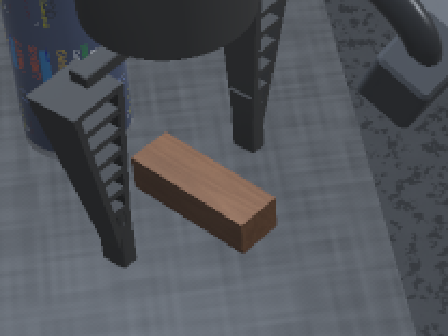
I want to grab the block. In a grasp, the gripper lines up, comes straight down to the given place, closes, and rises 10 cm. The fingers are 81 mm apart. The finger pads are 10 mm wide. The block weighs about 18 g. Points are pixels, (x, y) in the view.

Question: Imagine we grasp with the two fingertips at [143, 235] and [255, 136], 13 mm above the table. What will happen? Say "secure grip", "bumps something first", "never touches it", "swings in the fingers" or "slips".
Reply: secure grip
